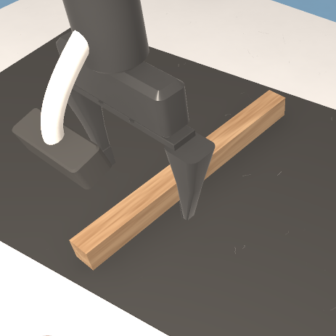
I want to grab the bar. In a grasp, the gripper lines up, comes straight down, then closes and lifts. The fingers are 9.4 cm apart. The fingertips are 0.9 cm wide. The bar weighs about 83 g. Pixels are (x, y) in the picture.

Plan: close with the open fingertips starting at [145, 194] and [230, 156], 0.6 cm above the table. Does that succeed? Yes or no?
No
